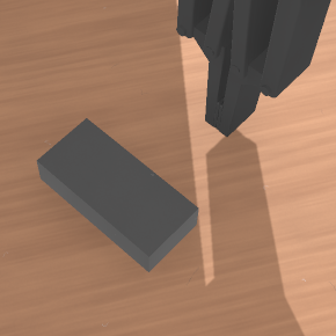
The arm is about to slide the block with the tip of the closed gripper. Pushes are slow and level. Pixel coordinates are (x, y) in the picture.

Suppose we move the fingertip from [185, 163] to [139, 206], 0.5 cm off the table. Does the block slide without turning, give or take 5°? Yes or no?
No
